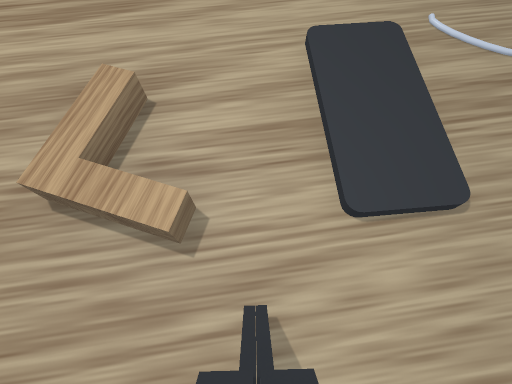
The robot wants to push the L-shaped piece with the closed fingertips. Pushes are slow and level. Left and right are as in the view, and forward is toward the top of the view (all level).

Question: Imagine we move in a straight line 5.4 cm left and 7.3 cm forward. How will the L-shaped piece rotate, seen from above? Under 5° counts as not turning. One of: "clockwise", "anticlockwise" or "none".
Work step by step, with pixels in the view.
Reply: The push goes from [255, 320] to [163, 185].
In the view, it goes mostly up.
The center of mass is at [107, 160].
The push's line passes right of the center of mass.
Pushing up, right of the center of mass, turns it counterclockwise.
Answer: anticlockwise
